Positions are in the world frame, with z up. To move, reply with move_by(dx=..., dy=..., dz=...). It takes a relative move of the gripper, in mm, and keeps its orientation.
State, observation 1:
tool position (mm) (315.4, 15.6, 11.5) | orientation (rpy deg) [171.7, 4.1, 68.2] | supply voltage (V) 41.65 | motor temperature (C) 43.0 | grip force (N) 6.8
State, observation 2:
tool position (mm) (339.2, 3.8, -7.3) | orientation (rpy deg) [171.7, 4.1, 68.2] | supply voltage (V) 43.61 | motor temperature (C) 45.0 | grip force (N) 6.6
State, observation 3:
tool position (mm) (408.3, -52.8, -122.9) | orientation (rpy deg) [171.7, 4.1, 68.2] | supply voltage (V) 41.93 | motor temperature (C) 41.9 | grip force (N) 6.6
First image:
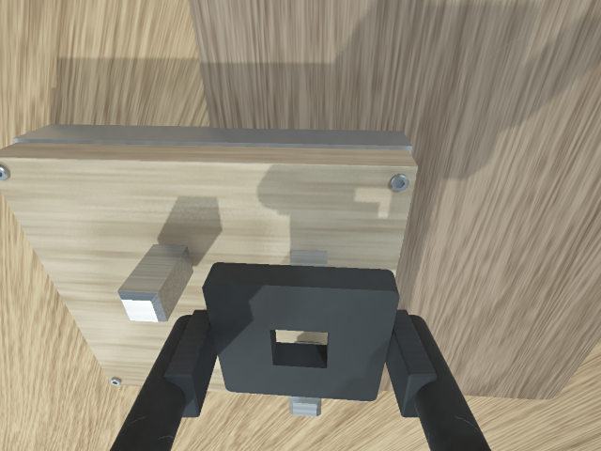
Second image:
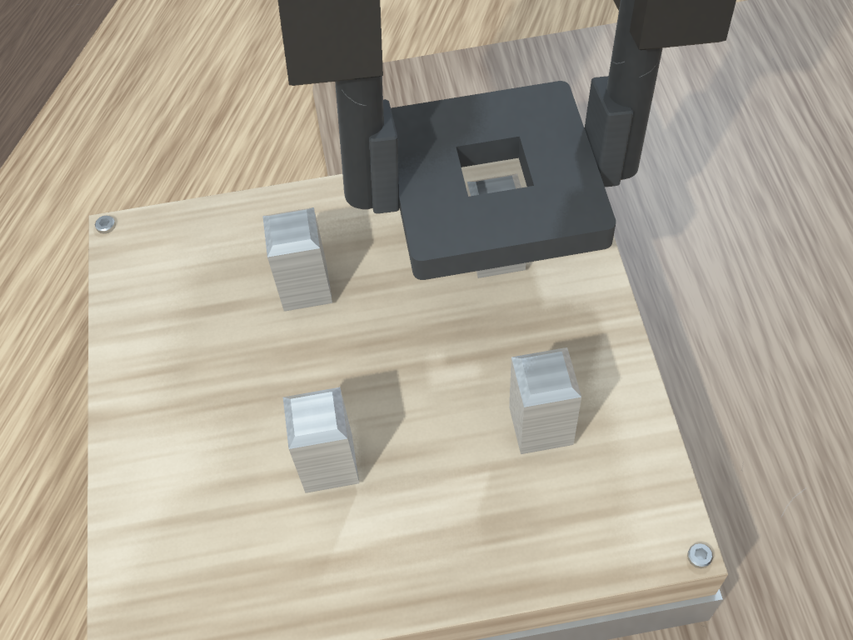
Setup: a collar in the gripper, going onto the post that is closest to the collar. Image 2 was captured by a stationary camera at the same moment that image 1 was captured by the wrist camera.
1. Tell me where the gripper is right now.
(408.3, -52.8, -122.9)

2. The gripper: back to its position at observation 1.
move_by(dx=-92.9, dy=68.4, dz=134.4)

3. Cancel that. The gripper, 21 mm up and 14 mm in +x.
move_by(dx=14.0, dy=0.0, dz=21.0)

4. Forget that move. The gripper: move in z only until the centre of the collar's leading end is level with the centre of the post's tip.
move_by(dx=0.0, dy=0.0, dz=-2.7)
